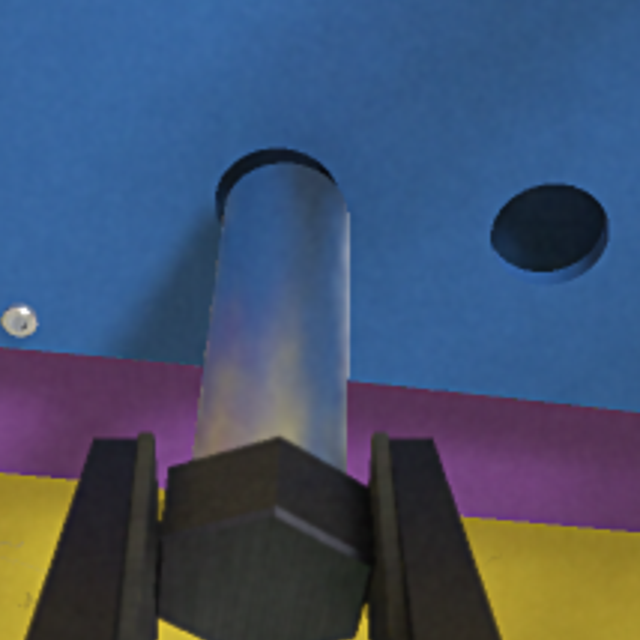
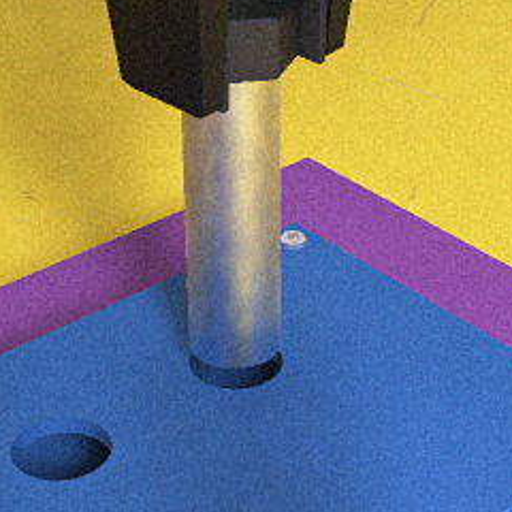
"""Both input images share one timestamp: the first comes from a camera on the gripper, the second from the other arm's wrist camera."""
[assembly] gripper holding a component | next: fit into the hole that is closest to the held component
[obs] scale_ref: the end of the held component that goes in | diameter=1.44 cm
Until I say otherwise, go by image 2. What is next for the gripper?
Swing the component's rear end 3° nearer to the camera, pivoting on its tip. Move the component 1.3 mm further from the camera. Then push it straight in.
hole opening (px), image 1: (277, 202)
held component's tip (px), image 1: (286, 215)
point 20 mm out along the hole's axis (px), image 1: (275, 298)
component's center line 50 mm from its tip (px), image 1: (264, 535)
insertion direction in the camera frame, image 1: [0.02, -0.68, 0.73]
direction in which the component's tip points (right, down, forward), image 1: [0.05, -0.71, 0.70]
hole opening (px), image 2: (235, 361)
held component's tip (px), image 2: (235, 343)
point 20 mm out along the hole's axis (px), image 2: (234, 254)
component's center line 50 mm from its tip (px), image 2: (229, 43)
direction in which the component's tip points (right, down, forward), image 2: [-0.01, 0.86, 0.51]
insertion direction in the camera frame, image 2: [-0.01, 0.83, 0.55]
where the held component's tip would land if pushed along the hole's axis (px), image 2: (235, 366)
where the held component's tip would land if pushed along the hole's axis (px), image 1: (286, 196)

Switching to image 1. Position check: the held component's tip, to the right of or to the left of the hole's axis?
right
